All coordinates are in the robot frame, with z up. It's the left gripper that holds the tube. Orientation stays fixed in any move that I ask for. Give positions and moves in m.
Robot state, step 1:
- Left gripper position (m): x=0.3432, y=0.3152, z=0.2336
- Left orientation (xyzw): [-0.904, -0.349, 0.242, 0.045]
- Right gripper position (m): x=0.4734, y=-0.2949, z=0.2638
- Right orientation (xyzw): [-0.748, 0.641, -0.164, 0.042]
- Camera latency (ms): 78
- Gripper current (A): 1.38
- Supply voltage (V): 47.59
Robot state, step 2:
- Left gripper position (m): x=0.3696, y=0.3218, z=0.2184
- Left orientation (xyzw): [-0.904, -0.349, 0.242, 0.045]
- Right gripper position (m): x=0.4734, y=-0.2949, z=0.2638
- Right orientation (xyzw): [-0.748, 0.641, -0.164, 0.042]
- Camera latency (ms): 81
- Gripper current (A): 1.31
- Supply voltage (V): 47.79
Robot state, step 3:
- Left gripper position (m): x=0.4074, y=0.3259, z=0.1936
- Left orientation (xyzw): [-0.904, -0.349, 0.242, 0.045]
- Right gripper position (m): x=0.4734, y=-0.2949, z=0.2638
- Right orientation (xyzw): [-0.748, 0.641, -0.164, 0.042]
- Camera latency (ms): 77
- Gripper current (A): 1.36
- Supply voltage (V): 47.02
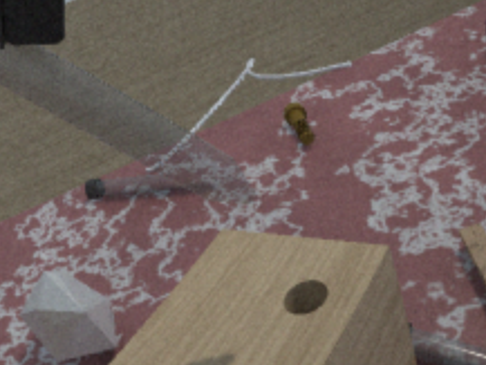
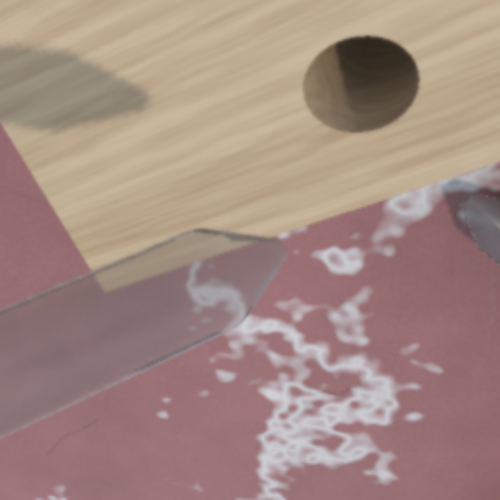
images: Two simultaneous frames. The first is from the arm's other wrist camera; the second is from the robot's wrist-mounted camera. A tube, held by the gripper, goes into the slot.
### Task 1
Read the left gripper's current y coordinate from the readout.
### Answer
0.3259 m
